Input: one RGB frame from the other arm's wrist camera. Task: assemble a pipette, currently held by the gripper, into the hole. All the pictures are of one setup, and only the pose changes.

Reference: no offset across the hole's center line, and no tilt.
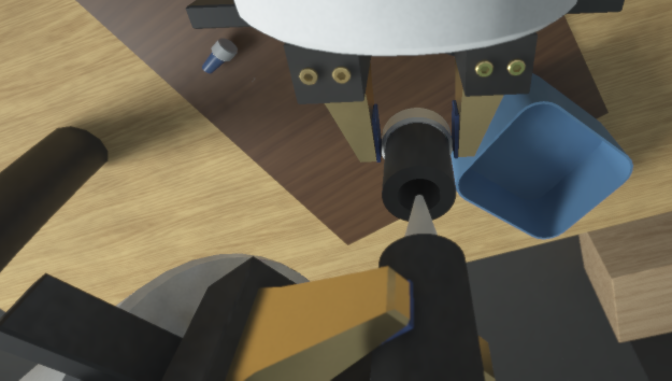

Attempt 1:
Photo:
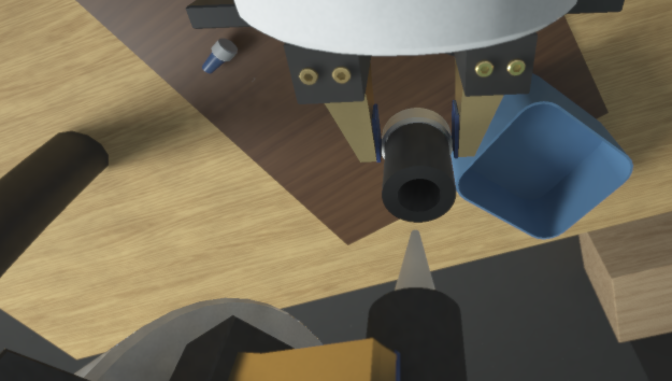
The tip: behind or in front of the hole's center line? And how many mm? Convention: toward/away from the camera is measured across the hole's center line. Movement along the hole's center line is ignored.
4.1 mm behind

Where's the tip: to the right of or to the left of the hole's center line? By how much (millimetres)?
1.5 mm left

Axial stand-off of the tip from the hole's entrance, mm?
10.3 mm

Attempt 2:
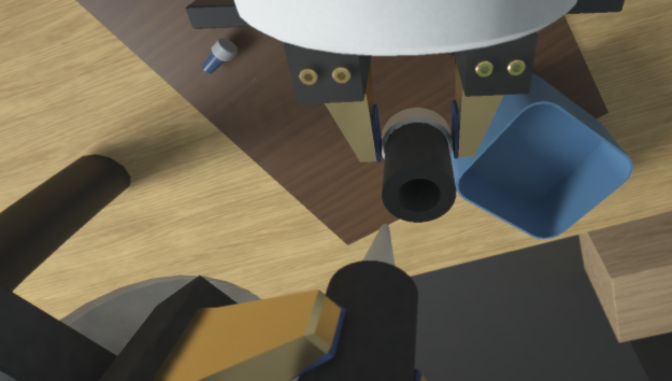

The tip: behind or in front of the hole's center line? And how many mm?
5.6 mm behind

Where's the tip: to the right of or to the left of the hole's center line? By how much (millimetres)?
9.6 mm left

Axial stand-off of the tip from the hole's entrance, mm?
6.8 mm

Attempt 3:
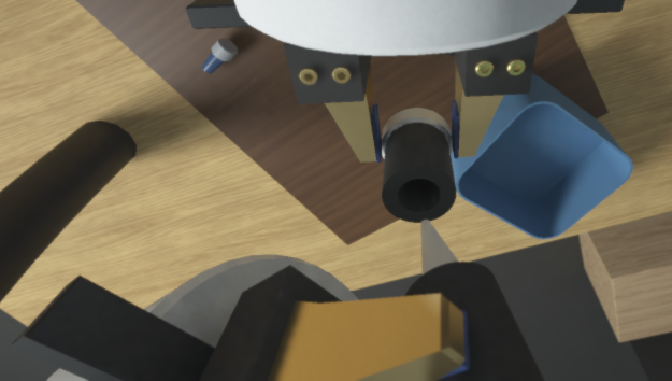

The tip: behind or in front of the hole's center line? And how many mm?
1.0 mm in front

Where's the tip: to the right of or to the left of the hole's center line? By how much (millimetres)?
1.3 mm right

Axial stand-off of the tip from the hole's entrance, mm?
11.9 mm

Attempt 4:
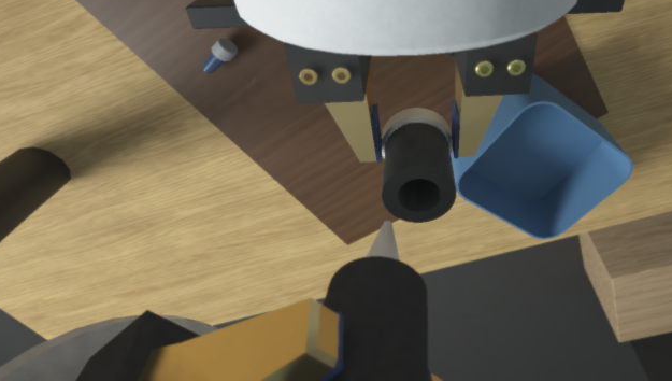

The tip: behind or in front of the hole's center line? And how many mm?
0.4 mm in front

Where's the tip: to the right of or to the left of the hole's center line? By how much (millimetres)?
8.7 mm left

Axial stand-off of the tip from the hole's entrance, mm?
11.5 mm

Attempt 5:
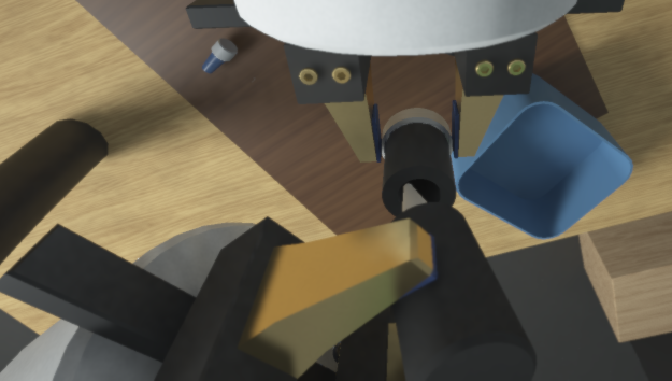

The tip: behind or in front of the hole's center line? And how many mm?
3.7 mm in front

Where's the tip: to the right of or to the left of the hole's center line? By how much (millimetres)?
3.2 mm left

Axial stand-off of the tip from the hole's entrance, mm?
0.4 mm

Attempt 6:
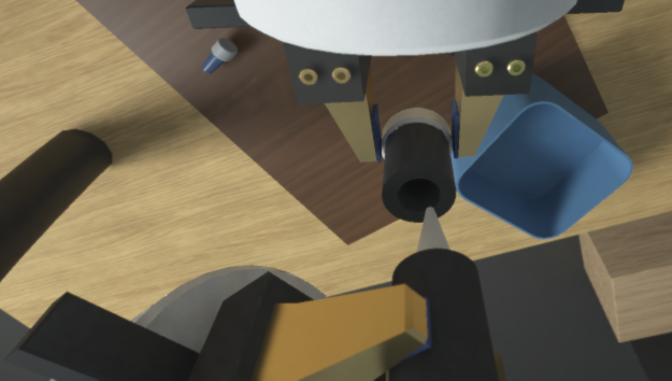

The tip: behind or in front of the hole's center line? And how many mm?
3.6 mm behind

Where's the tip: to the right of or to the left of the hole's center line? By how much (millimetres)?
2.9 mm right

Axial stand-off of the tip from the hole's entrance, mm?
2.4 mm
